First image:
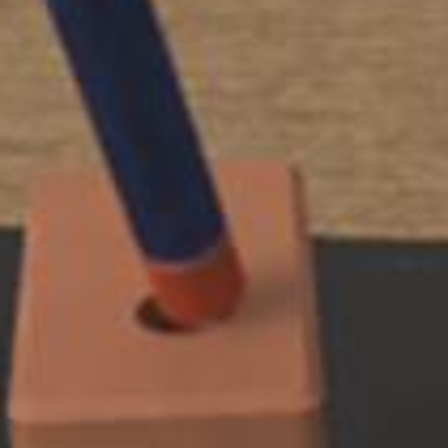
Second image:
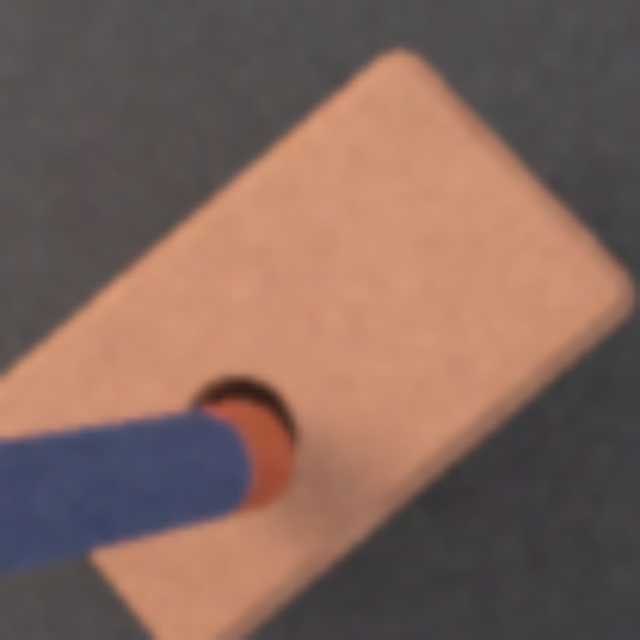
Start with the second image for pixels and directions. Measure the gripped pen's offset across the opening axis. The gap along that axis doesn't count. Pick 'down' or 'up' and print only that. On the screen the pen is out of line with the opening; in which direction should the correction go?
up
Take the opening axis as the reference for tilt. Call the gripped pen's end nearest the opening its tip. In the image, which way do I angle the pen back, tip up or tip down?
Tip down
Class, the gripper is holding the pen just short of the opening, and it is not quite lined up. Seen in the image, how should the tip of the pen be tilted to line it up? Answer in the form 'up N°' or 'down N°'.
down 4.0°
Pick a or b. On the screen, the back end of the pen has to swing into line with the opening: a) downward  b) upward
b
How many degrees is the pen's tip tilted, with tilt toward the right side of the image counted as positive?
22.4°
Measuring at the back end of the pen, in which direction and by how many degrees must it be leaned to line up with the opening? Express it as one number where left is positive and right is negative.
-22.4°
